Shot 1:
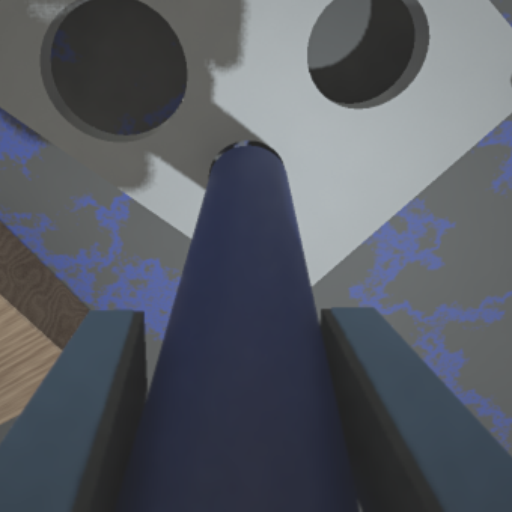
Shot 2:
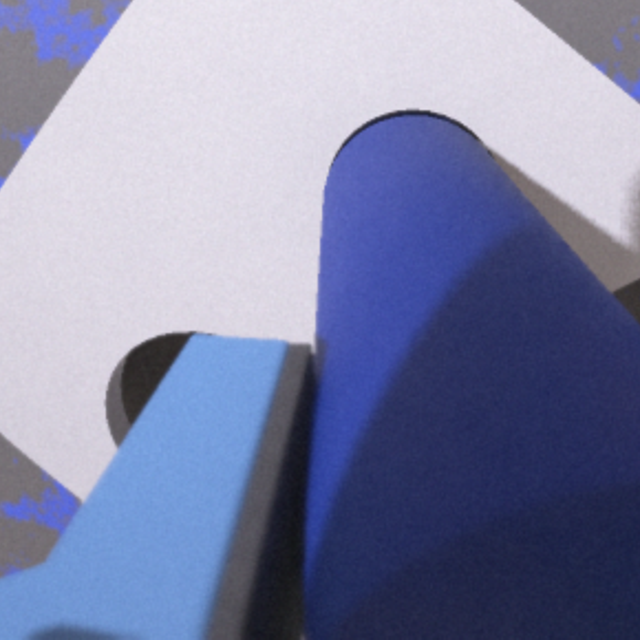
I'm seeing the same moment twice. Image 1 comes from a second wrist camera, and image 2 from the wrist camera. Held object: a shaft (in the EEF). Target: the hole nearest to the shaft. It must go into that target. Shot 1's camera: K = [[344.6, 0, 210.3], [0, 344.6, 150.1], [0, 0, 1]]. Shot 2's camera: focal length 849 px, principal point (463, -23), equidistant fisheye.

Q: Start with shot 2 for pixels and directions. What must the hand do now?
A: Tilt the shaft's tail end 7° to the left, pivoting on its tip. Then guide it straight in.
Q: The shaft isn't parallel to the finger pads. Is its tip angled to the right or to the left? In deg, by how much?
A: Left, 7°
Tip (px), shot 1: (248, 182)
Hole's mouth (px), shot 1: (247, 176)
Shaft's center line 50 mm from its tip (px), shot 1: (243, 322)
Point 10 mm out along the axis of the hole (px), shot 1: (251, 192)
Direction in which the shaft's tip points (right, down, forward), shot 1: [0.12, -0.35, 0.93]
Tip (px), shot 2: (413, 203)
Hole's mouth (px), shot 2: (414, 196)
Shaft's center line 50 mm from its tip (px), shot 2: (477, 387)
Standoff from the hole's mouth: 4 mm
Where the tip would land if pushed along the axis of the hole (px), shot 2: (414, 196)
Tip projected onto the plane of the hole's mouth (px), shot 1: (246, 176)
